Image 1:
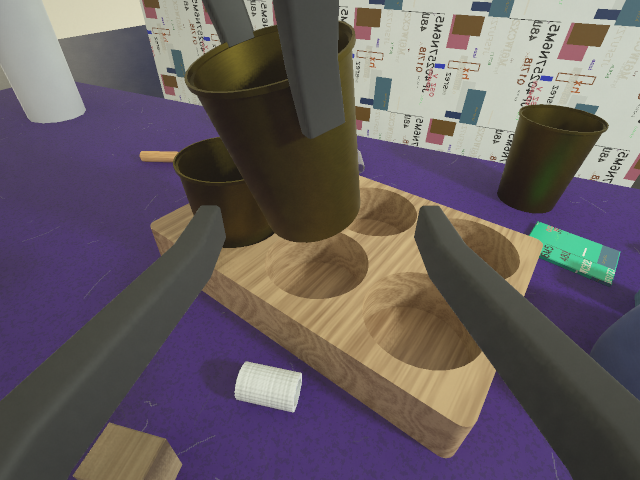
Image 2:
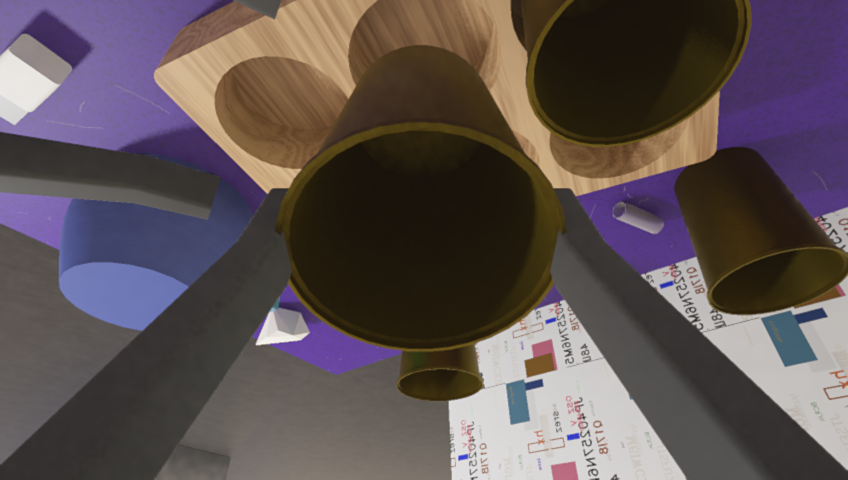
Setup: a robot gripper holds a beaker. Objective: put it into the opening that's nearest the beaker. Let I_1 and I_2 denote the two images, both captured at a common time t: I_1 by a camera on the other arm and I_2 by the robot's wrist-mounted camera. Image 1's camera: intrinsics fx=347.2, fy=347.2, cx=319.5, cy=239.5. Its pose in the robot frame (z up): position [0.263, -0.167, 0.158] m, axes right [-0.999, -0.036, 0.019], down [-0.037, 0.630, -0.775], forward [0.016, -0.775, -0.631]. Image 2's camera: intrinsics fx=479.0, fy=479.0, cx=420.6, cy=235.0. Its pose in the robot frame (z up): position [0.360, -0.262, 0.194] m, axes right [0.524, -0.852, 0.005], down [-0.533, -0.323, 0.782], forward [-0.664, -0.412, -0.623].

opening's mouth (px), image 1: (316, 259)
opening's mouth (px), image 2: (424, 63)
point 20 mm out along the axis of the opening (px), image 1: (317, 233)
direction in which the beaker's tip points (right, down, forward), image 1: [0.20, 0.67, 0.71]

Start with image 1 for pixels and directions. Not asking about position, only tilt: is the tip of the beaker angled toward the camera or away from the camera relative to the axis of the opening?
away

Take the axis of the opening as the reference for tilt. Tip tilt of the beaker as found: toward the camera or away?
As found, the tip is tilted 8° away from the camera.
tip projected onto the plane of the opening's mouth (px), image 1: (313, 263)
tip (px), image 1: (313, 207)

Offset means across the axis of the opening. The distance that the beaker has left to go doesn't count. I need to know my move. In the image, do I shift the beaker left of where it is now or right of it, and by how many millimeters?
Right of it, 2 mm

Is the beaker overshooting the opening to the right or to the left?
left

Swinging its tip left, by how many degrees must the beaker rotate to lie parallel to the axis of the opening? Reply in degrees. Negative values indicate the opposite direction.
+13

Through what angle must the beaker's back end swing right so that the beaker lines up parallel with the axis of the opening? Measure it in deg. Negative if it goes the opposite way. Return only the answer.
+13
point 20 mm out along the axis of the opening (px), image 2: (425, 92)
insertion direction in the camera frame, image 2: [0.00, -0.78, 0.62]

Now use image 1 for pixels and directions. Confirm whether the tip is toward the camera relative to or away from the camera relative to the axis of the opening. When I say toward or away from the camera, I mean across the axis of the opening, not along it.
toward

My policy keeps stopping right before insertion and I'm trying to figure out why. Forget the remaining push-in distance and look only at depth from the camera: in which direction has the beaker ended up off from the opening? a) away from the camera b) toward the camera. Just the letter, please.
b
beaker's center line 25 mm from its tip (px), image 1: (302, 168)
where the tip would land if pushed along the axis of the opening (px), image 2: (420, 55)
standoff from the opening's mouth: 40 mm
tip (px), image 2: (421, 117)
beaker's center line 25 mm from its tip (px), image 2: (421, 150)
